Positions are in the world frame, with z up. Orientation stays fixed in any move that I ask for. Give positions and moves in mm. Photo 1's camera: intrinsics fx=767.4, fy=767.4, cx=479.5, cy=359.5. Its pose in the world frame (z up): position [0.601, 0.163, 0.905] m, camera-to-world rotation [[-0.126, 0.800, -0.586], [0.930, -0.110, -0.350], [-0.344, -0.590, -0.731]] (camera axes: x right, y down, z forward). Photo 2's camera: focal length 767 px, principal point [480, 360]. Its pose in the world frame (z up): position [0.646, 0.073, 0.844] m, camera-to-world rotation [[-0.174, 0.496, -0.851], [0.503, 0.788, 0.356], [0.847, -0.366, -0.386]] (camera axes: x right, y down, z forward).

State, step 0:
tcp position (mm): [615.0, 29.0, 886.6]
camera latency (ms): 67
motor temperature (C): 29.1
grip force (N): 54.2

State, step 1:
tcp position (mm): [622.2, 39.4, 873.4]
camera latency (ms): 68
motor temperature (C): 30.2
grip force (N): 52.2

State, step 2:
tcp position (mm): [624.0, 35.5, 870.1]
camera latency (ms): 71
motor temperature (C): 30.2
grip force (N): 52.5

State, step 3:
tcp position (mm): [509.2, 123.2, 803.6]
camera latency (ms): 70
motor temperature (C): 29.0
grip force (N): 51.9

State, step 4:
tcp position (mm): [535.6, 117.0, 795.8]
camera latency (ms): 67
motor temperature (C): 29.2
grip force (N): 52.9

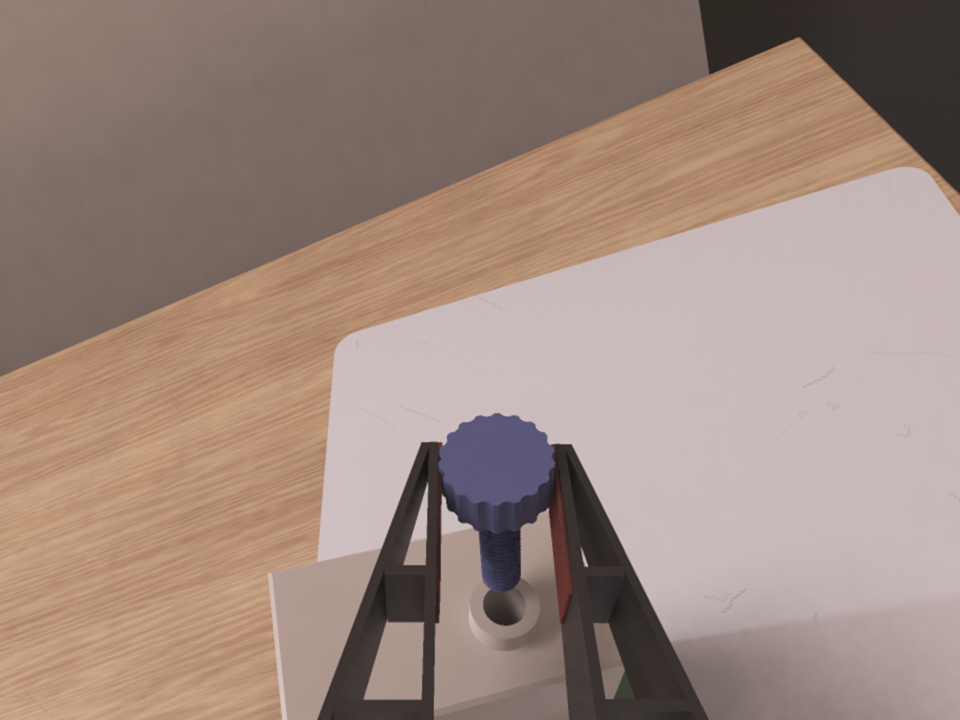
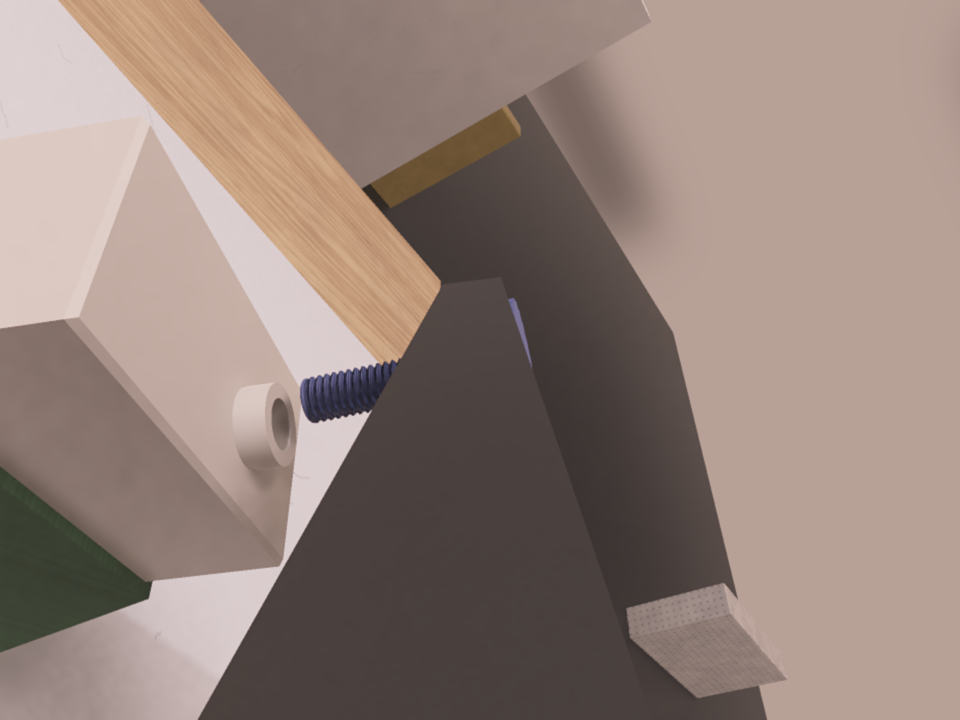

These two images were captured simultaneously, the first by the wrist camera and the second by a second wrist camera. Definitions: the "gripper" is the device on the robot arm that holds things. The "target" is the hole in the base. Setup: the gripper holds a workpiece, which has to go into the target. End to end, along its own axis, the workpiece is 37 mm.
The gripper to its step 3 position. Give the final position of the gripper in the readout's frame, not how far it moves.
[509.2, 123.2, 803.6]

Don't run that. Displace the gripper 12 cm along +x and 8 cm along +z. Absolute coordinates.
[655.6, 117.0, 875.8]

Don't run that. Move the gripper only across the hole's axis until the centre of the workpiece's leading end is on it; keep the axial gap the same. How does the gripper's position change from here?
[4.0, 1.5, 0.1]
